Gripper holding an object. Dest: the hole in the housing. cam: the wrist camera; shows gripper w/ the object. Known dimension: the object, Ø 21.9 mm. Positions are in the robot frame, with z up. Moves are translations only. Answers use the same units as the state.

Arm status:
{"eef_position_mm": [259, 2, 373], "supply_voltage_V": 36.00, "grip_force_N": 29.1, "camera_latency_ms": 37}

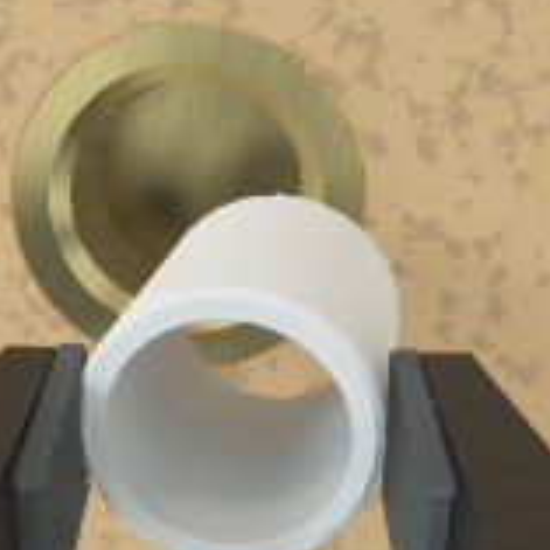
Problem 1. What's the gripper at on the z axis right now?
373 mm
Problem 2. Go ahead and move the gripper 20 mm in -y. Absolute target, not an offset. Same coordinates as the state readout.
[259, -18, 373]
